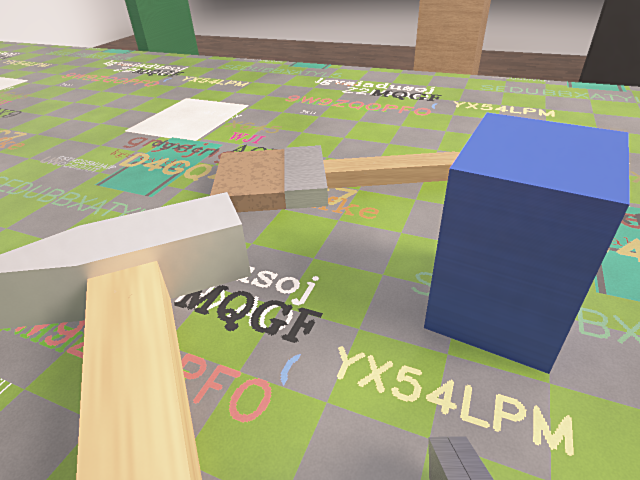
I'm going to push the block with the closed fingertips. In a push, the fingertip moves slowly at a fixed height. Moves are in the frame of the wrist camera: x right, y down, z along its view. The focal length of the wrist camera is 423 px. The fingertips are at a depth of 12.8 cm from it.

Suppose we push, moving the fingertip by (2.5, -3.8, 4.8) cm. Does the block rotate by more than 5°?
Yes

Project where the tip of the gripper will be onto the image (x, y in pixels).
(473, 306)

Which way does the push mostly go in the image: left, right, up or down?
up

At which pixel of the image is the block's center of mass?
(517, 238)

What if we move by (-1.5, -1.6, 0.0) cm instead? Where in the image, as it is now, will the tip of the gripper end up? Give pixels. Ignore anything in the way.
(397, 405)

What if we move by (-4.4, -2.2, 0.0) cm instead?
(302, 384)

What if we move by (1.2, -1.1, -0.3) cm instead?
(490, 423)
